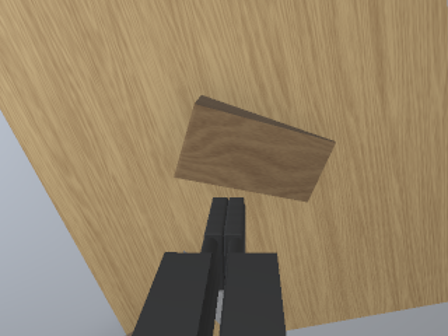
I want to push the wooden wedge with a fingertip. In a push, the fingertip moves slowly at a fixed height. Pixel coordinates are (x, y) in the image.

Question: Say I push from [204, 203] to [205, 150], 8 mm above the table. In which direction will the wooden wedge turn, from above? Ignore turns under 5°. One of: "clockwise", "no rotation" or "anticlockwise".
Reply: clockwise
